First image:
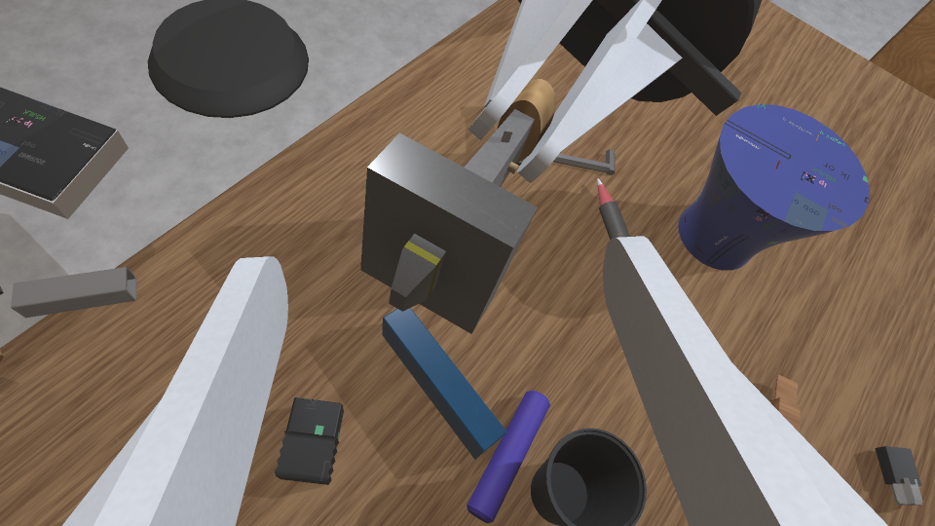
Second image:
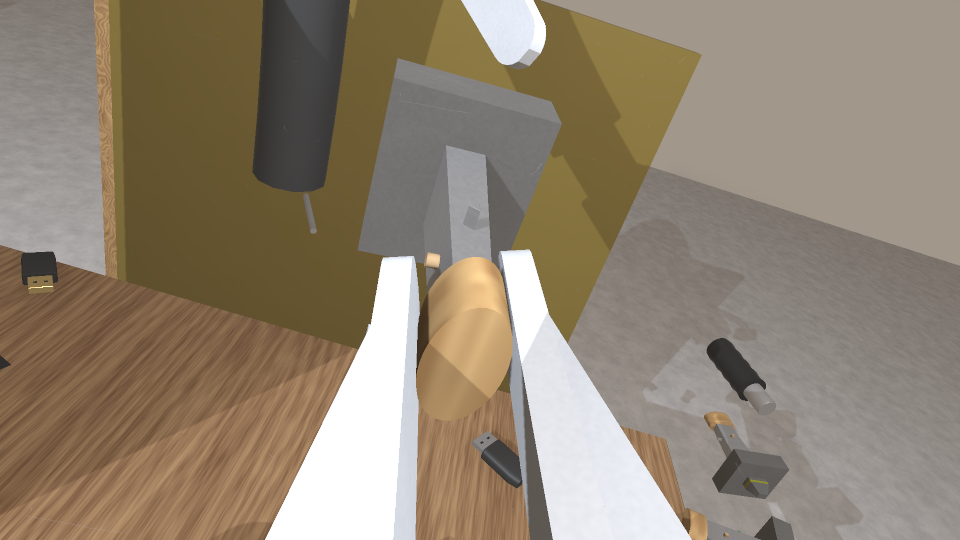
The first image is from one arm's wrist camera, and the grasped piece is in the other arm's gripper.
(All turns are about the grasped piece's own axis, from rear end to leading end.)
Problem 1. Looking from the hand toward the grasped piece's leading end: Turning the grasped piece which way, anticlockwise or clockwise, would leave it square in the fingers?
Anticlockwise
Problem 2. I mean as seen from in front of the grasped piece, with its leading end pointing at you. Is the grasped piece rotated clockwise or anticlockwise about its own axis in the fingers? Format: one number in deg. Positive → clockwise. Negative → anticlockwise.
-18
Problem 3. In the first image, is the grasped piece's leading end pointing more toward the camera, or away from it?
Toward
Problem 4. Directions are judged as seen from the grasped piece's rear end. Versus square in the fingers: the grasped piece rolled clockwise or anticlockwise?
Clockwise
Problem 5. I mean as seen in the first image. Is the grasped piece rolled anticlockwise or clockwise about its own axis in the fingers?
Anticlockwise
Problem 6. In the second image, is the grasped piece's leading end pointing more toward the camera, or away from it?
Away
